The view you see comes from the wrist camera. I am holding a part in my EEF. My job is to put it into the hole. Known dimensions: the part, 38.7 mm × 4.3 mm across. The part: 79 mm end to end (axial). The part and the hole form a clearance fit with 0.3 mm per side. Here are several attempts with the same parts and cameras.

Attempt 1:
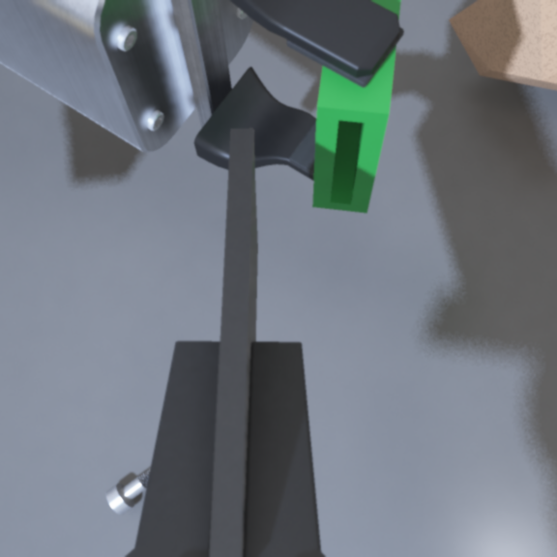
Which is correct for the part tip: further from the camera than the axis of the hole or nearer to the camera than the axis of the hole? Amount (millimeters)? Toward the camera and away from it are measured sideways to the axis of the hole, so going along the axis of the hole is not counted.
nearer, 3 mm

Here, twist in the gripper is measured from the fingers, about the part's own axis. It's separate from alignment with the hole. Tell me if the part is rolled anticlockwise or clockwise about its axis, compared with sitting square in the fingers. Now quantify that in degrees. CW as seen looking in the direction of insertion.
0.0°

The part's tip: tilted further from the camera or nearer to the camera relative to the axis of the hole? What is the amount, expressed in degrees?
further, 15.2°

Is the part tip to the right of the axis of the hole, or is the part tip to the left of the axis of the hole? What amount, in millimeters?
left, 20 mm

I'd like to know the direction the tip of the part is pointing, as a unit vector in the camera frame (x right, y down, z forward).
[0.03, -0.84, 0.54]

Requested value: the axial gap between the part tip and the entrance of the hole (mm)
10 mm

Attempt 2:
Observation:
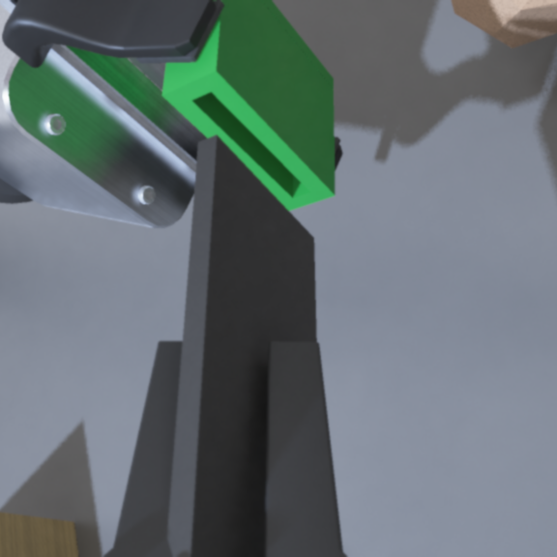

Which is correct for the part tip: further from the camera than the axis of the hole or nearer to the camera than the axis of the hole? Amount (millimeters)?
nearer, 2 mm

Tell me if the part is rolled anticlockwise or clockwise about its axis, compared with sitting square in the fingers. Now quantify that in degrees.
anticlockwise, 30.2°

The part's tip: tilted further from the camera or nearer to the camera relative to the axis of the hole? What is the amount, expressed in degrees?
further, 3.2°

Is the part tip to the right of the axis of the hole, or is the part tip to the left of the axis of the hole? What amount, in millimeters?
right, 2 mm

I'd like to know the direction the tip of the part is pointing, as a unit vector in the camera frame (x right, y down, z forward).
[0.03, -0.84, 0.54]

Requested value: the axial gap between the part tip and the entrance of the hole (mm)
13 mm

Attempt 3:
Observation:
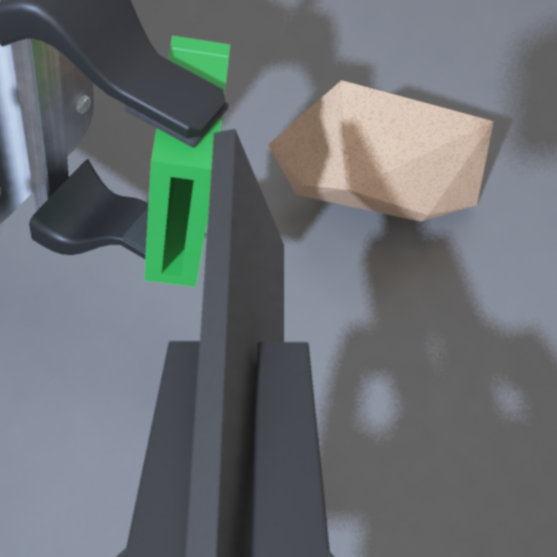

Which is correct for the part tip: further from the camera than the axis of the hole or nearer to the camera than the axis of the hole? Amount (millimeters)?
nearer, 20 mm

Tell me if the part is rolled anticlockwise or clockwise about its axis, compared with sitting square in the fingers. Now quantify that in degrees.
anticlockwise, 13.8°

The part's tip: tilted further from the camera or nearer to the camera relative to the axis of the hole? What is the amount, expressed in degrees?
further, 1.0°

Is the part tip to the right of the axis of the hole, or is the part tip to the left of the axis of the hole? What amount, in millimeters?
right, 15 mm

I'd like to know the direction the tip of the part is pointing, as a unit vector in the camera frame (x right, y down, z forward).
[0.03, -0.84, 0.54]

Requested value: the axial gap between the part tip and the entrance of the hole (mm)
2 mm

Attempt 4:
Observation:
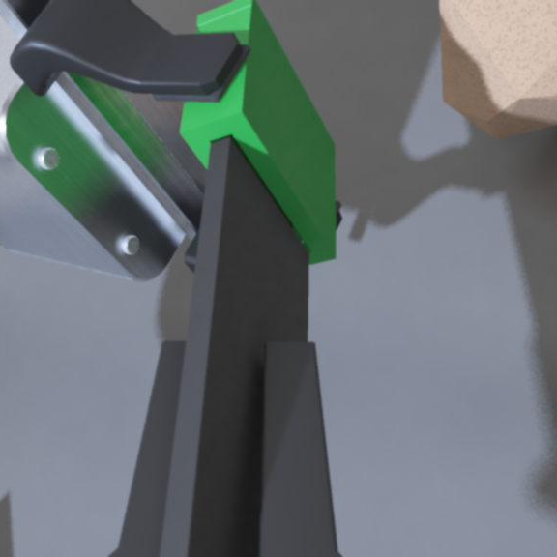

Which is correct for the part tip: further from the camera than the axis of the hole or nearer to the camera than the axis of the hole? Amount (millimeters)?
0 mm

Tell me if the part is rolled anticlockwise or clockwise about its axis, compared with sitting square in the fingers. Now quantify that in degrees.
anticlockwise, 24.6°

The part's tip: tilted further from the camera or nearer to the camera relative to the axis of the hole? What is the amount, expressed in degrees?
0.0°

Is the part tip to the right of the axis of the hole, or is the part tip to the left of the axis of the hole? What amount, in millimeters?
0 mm

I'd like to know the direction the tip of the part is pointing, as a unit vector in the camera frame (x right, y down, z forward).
[0.06, -0.80, 0.59]

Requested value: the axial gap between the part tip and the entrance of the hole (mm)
0 mm

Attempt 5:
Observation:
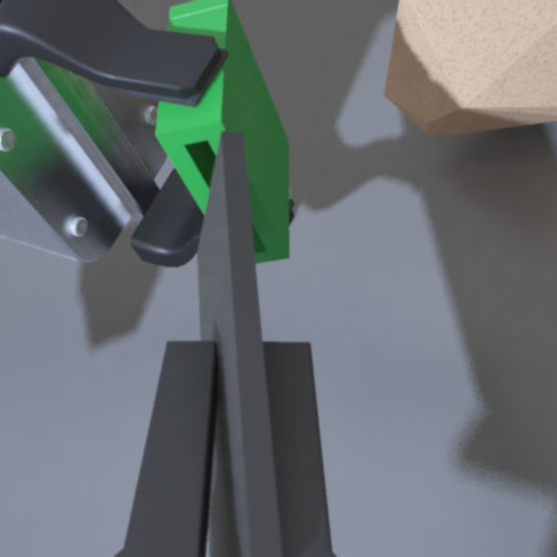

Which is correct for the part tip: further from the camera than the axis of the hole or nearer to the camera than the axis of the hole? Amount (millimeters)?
nearer, 3 mm

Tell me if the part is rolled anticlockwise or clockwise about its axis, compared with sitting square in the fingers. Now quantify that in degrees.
clockwise, 11.5°

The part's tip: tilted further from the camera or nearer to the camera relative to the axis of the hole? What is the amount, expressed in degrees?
further, 2.1°

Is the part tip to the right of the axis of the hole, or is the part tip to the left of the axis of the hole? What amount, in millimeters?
left, 2 mm

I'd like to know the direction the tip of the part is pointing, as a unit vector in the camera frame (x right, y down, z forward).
[-0.07, -0.82, 0.57]

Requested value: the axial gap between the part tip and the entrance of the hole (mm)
1 mm

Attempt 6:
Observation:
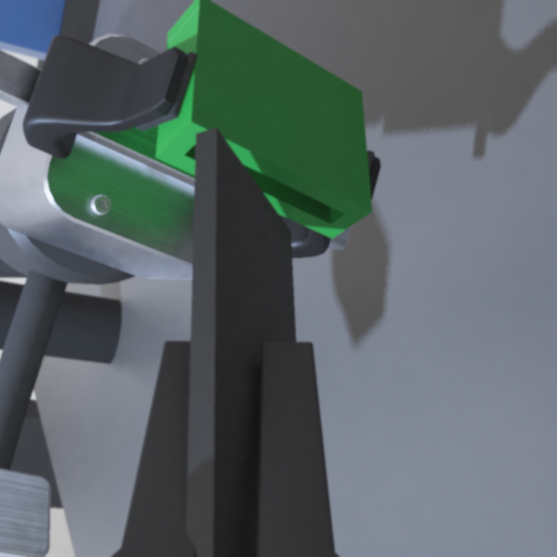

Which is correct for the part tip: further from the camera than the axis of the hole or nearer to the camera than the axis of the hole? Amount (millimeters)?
nearer, 5 mm

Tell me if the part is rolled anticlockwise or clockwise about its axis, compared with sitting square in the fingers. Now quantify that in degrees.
anticlockwise, 21.3°

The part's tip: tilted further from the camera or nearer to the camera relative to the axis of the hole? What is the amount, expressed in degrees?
nearer, 2.2°

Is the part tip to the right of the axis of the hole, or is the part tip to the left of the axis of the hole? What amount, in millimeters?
left, 4 mm

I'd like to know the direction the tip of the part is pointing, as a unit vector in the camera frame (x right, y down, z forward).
[-0.01, -0.87, 0.50]

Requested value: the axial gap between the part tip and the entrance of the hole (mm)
4 mm

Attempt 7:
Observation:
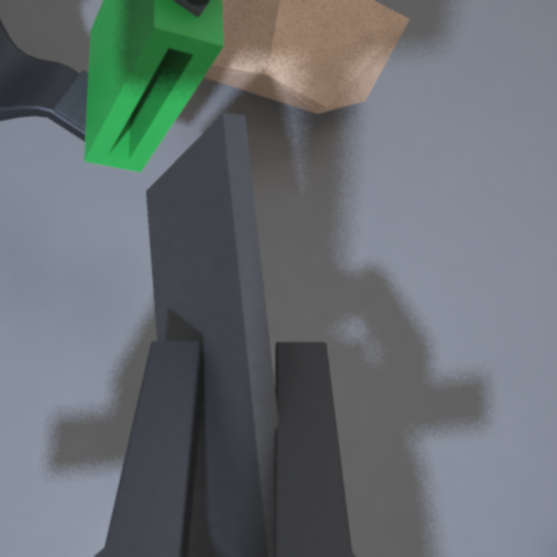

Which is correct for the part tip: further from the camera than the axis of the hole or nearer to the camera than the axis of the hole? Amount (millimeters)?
nearer, 4 mm

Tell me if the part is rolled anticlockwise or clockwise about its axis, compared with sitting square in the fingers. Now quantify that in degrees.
clockwise, 29.0°

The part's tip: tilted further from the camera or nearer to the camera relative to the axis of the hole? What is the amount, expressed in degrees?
nearer, 9.2°

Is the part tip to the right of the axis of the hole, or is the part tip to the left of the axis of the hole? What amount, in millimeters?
right, 9 mm

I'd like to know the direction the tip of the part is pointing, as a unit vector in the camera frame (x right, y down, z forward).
[-0.10, -0.97, 0.23]

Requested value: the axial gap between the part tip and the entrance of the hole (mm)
13 mm
